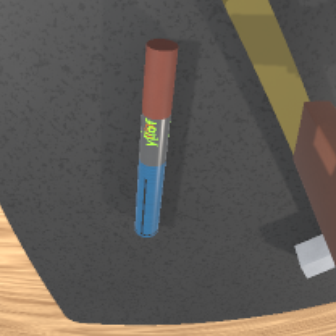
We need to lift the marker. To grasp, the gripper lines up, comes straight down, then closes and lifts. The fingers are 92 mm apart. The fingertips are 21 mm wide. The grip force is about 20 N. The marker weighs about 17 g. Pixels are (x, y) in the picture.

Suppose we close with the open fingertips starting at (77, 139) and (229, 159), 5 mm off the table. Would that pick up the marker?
Yes.
